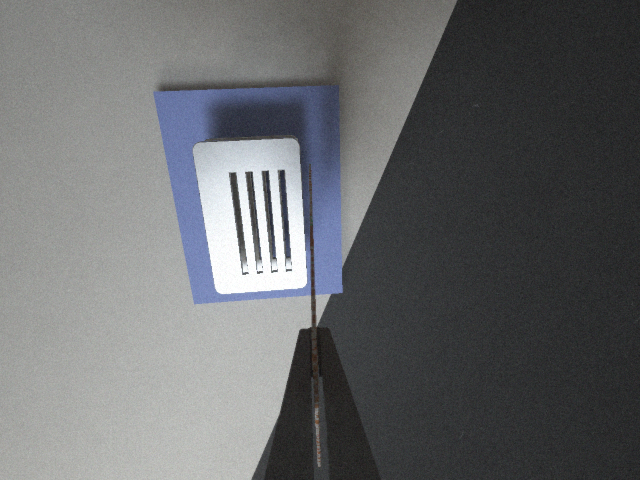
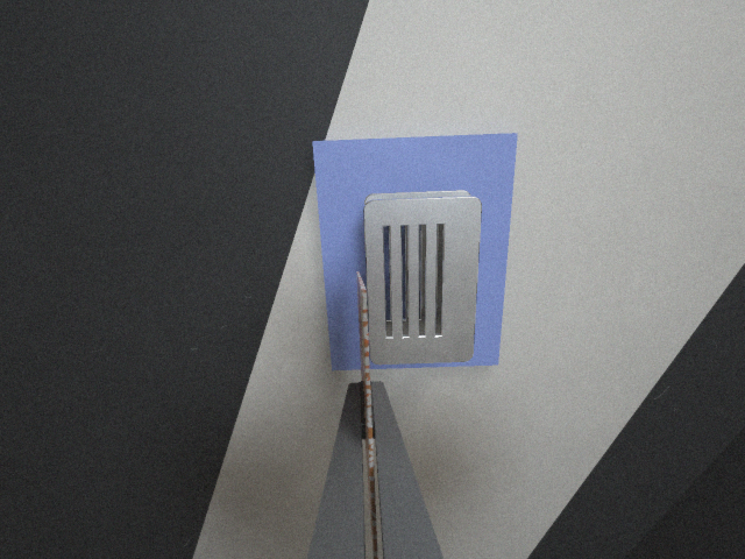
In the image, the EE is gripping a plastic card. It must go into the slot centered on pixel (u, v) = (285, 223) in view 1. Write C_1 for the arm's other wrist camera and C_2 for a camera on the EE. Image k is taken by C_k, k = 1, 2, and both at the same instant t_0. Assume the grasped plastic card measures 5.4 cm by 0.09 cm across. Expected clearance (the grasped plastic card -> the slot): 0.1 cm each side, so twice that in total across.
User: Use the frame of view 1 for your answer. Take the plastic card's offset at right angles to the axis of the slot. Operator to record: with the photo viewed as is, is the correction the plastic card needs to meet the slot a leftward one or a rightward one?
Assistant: Leftward
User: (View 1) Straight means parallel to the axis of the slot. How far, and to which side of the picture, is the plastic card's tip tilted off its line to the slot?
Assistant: 4° to the right
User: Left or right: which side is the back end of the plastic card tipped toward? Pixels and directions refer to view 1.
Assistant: Left
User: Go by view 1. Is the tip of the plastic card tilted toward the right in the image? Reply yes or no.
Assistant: yes
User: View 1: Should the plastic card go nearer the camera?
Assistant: No
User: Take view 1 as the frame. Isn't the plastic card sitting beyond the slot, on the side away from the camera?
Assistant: No
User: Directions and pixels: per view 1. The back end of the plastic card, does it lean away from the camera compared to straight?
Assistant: Yes
